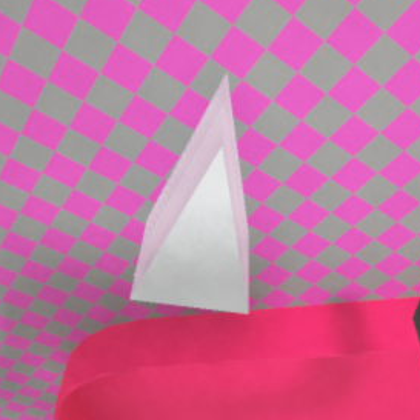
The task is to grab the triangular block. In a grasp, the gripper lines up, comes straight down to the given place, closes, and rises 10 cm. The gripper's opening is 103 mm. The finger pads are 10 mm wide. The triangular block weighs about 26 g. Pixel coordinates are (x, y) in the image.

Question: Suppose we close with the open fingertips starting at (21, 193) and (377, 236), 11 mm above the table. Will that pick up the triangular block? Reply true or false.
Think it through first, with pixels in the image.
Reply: Way in: clear.
The fingers overlap it by 21 mm from their tips.
Width at the pads: 26 mm
Once gripped, the pads press on it about 15° from head-on.
Weight: about 26 g
Center of mass: (202, 220), 3 mm horizontally from the middle of where it's gripped
The pads can hold that.
Answer: true
